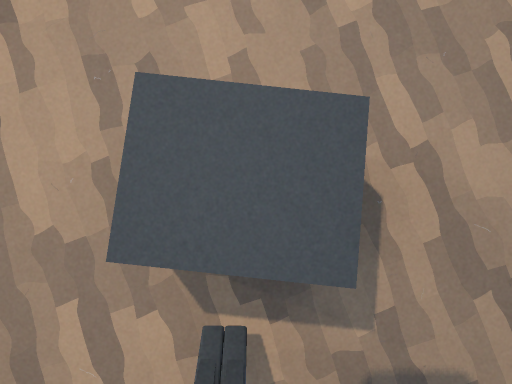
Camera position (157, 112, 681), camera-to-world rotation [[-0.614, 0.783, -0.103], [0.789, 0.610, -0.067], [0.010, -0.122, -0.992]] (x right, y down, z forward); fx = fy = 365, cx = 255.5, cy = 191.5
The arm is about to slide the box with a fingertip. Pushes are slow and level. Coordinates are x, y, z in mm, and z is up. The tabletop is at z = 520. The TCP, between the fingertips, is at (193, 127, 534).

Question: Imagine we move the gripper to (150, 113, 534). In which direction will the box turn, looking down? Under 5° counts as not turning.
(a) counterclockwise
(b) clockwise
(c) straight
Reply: a

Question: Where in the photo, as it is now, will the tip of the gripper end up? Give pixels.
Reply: (264, 222)

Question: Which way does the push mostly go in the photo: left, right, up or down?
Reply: up

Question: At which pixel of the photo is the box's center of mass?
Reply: (244, 189)

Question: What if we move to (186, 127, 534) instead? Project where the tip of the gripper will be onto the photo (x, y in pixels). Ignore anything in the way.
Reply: (235, 319)
